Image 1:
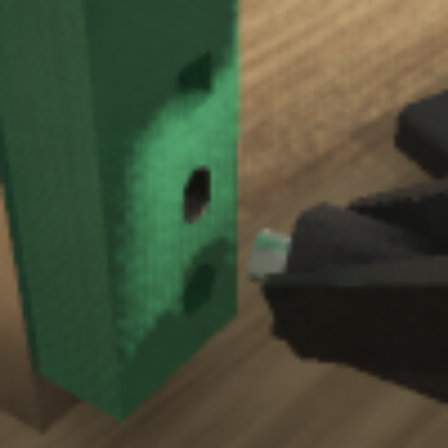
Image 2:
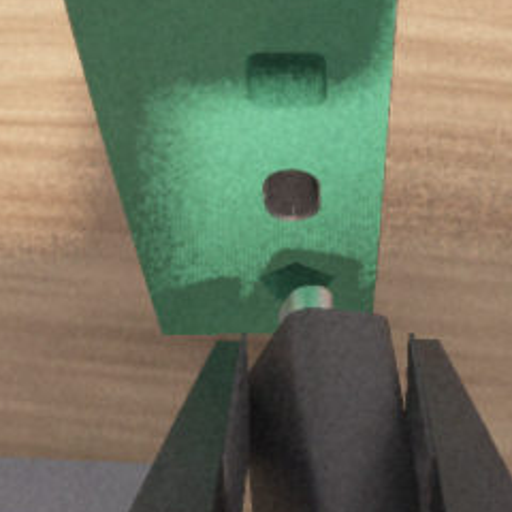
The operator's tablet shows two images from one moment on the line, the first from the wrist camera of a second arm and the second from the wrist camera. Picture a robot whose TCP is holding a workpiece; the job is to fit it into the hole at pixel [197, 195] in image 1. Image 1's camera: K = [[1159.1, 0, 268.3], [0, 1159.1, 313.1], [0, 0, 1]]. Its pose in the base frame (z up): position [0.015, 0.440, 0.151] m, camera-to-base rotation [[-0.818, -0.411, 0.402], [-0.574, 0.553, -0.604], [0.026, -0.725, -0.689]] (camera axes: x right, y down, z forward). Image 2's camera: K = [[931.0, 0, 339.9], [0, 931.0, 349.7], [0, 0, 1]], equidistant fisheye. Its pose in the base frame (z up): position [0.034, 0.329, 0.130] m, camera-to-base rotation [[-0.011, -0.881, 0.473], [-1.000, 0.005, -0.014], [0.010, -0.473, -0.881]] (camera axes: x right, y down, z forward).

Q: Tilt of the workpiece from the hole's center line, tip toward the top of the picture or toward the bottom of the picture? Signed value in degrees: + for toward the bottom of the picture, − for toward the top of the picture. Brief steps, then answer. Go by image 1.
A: Tip at (257, 254)
10 mm back along its center line: (317, 276)
If it were straight, that would be at (313, 281)
The difference has a component of 6.2 px toward the top of the picture
At about 6.85 px/mm, that's 6.2 / 6.85 = 0.9 mm
Its rear end leans asin(0.9 / 10) = 5° that way, so its tip points toward the bottom of the picture
Answer: 5

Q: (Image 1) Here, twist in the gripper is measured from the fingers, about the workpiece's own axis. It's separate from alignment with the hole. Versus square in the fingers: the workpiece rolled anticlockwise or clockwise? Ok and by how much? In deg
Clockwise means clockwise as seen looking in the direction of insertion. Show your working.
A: Across its tip, its midline runs from (252, 278) to (262, 230)
Square in the fingers, that would run from (257, 274) to (257, 234)
So it's rolled about 23° clockwise
Answer: 23 deg clockwise

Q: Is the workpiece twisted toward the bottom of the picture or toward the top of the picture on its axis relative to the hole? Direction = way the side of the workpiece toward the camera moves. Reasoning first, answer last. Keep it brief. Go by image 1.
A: Across its tip, its midline runs from (252, 278) to (262, 230)
Matched to the hole, that would run from (257, 274) to (257, 234)
So it's rolled about 23° toward the top of the picture
Answer: up

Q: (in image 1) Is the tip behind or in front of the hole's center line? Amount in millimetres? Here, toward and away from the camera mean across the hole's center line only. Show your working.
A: Image 1: tip at (257, 254), hole at (197, 195)
Image 2: tip at (304, 304), hole at (292, 196)
Let g be the gap along the axis, d the offset away from image 1's camera, and s the offset downward in image 1
s ≈ 4.2 mm
In image 1 it looks 11.8 mm out along the axis: 0.87 g + 0.49 d - 0.01 s = 11.8
In image 2 it looks 1.7 mm across the axis (right is positive): 0.73 d - 0.68 s = 1.7
Solving: g = 10.1 mm, d = 6.2 mm
Answer: 6.2 mm behind

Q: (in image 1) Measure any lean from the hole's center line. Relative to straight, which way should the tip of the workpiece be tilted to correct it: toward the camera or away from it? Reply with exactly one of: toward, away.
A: away

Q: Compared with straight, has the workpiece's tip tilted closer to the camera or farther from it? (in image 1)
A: Closer to the camera.

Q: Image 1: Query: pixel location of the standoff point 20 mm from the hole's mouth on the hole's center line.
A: (309, 247)

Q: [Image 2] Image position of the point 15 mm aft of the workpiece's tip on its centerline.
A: (320, 422)

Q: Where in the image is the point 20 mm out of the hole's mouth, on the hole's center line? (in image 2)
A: (289, 349)

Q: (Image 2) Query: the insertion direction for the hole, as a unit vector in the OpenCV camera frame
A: [-0.01, -0.88, 0.47]

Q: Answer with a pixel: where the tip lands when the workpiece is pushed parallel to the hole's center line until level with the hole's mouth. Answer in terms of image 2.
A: (305, 232)

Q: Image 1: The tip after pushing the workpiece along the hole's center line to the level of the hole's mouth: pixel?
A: (203, 228)

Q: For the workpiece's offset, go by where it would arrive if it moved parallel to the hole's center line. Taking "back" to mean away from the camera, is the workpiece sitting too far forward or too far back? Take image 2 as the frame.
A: too far back

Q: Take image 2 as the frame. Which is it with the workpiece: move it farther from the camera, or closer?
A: Move it closer to the camera, 7.2 mm.
